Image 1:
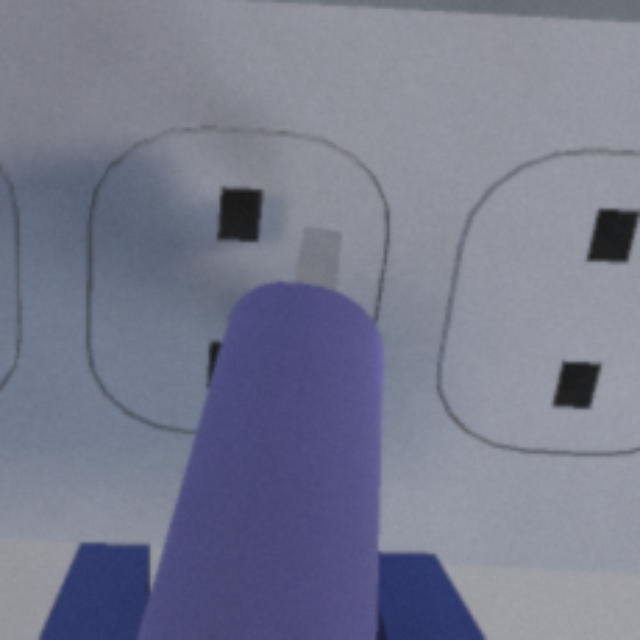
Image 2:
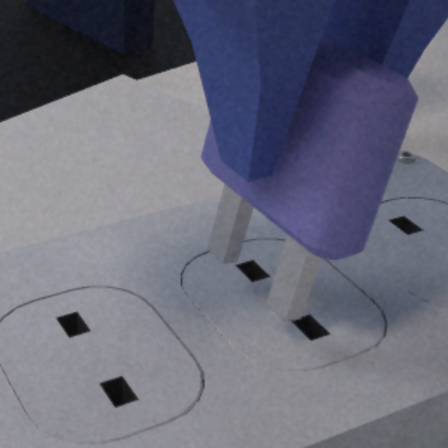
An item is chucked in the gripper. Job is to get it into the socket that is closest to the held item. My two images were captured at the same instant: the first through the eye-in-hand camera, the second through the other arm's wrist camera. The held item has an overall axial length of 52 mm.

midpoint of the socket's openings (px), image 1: (233, 292)
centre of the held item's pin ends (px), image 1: (315, 333)
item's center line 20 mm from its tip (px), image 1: (293, 489)
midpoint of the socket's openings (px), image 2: (280, 297)
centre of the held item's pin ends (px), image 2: (250, 283)
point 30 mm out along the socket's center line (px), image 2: (295, 177)
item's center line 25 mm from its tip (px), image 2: (283, 175)
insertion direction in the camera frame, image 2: [0.00, 0.84, 0.54]
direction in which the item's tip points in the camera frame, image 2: [-0.19, 0.88, 0.44]
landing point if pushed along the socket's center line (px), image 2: (248, 311)
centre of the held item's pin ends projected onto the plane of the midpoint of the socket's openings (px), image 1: (307, 289)
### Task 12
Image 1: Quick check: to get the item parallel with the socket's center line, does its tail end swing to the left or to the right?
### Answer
right
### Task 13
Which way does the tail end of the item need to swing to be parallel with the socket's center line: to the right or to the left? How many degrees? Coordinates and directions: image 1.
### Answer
right, 13°
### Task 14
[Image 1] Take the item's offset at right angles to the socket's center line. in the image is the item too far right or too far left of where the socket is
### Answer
too far right
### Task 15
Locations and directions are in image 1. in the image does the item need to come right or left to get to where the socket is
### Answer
left
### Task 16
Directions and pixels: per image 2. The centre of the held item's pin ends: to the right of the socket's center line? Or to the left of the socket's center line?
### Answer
left
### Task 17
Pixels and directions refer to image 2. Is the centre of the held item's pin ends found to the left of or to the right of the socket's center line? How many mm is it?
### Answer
left, 6 mm
